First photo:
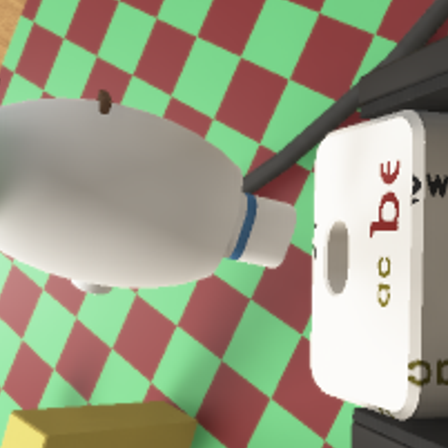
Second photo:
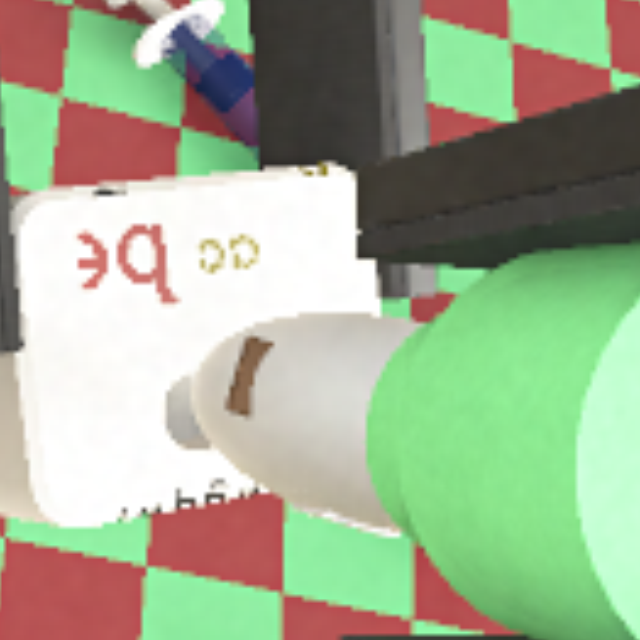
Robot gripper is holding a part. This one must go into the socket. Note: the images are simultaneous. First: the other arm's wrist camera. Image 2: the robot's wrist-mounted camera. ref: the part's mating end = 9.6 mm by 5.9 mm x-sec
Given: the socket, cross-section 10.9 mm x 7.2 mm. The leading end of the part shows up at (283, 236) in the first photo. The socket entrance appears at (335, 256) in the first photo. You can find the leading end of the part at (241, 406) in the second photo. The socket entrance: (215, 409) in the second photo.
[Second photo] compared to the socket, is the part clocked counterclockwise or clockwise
clockwise
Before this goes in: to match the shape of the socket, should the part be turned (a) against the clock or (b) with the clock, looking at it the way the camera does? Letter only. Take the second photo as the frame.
a
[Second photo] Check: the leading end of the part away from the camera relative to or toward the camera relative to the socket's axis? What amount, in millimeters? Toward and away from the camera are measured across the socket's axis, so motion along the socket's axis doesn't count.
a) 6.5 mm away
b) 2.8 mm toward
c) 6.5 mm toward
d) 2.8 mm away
b
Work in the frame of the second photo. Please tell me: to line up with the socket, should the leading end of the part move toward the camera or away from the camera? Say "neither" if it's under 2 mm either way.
away
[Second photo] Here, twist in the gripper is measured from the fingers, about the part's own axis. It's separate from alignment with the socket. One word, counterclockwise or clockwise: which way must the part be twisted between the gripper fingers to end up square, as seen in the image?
counterclockwise
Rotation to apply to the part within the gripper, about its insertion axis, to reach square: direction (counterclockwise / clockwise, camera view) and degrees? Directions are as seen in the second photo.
counterclockwise, 14°
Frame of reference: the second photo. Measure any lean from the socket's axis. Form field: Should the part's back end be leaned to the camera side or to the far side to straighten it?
The back end should be leaned 10° to the far side.
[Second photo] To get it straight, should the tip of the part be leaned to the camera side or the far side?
Lean it 10° to the camera side.
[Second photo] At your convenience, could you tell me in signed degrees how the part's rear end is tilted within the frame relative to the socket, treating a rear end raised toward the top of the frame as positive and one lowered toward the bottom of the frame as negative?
-2°
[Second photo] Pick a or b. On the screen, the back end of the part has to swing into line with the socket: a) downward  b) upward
b
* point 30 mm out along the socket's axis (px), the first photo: (137, 251)
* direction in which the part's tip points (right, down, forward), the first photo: [0.92, 0.20, 0.34]
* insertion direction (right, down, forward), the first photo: [0.94, 0.03, 0.35]
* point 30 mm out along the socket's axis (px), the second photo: (413, 418)
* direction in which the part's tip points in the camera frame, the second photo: [-0.35, -0.06, 0.94]
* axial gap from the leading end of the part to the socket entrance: 8.8 mm
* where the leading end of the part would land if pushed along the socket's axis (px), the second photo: (190, 404)
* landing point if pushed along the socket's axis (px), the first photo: (338, 238)
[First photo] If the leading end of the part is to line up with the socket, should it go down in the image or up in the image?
down
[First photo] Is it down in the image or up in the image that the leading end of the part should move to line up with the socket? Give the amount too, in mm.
down, 2.7 mm
